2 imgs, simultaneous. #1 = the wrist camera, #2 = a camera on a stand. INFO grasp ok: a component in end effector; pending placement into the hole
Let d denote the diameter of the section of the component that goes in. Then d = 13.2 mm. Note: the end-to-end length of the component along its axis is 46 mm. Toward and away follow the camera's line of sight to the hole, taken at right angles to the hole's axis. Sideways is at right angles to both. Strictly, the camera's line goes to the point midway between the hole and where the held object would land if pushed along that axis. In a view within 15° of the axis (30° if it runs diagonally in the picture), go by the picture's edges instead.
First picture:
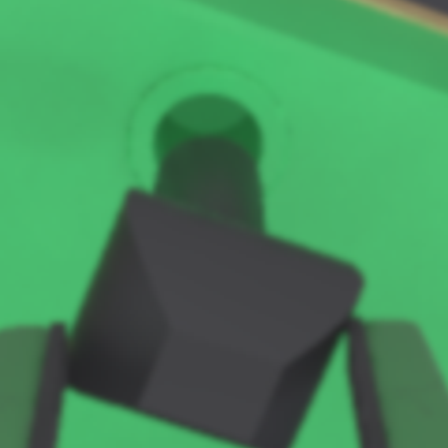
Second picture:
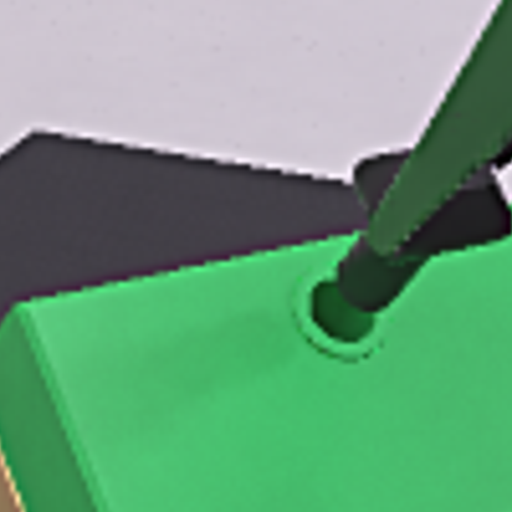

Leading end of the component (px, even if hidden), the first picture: x=208, y=183
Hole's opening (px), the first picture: x=208, y=145
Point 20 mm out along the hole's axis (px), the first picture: x=208, y=212
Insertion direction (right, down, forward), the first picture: [-0.04, -0.26, 0.97]
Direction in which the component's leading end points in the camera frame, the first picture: [-0.04, -0.26, 0.97]
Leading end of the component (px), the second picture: x=364, y=284
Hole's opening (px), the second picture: x=342, y=310
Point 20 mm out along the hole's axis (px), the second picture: x=381, y=262
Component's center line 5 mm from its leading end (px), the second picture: x=374, y=272
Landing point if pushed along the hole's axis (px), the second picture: x=342, y=310
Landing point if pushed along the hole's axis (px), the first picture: x=207, y=146

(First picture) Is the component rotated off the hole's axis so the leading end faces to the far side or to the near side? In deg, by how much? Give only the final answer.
0°
